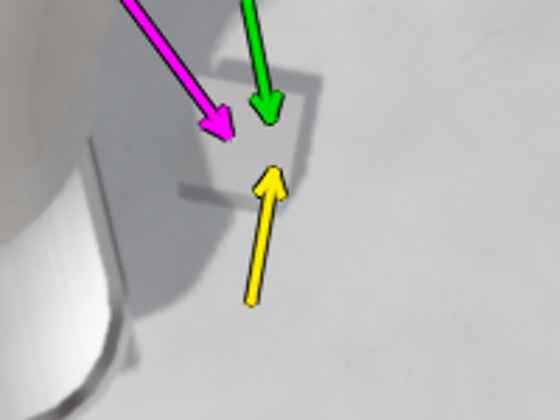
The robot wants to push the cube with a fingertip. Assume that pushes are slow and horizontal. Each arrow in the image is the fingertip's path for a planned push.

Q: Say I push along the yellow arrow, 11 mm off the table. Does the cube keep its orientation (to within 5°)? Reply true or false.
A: false
